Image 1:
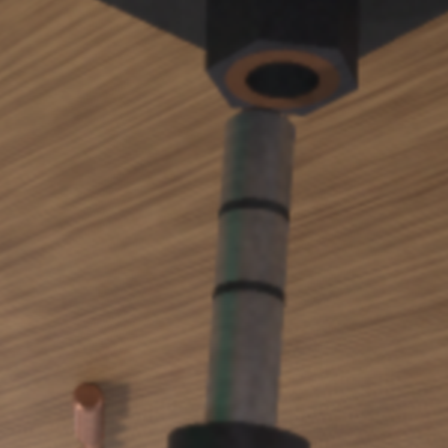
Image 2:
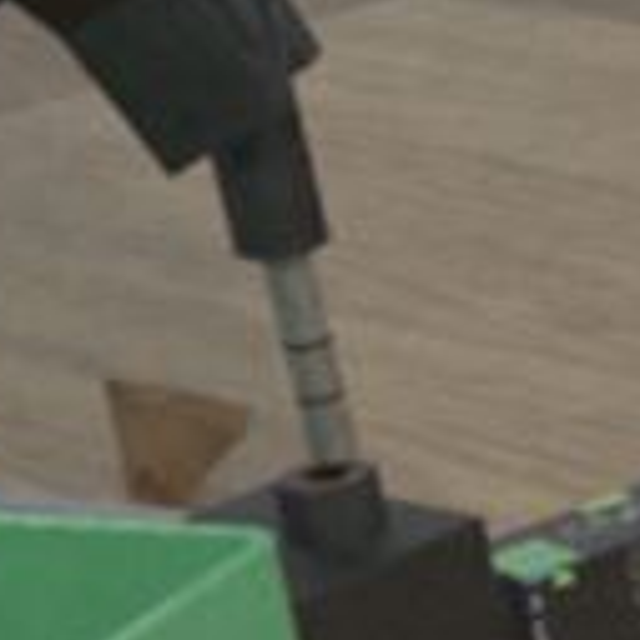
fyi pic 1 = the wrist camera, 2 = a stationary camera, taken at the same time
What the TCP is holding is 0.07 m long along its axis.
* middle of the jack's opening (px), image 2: [325, 474]
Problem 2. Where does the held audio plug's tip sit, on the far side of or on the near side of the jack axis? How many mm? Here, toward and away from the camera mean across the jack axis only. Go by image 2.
near side, 2 mm
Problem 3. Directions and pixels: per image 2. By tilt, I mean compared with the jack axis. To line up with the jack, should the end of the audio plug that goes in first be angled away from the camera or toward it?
toward
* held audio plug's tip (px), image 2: [336, 459]
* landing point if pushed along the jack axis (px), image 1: [261, 92]
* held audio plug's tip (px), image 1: [260, 118]
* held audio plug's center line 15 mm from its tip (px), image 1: [250, 277]
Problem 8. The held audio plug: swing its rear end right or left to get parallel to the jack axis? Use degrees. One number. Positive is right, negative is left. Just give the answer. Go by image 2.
2
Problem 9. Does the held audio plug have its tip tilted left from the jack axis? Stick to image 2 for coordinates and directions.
no
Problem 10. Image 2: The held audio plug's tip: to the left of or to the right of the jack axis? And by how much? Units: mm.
right, 2 mm
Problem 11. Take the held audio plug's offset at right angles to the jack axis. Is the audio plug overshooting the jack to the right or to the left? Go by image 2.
right
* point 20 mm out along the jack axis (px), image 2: [293, 330]
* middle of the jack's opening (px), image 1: [282, 80]
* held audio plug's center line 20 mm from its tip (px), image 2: [300, 317]
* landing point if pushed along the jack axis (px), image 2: [340, 477]
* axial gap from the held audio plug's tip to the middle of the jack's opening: 3 mm
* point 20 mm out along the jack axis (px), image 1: [278, 297]
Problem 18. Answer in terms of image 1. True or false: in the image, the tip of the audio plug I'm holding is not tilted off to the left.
True
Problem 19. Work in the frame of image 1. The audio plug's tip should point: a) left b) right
a
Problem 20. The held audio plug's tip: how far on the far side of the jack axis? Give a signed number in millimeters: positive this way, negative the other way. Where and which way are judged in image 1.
2
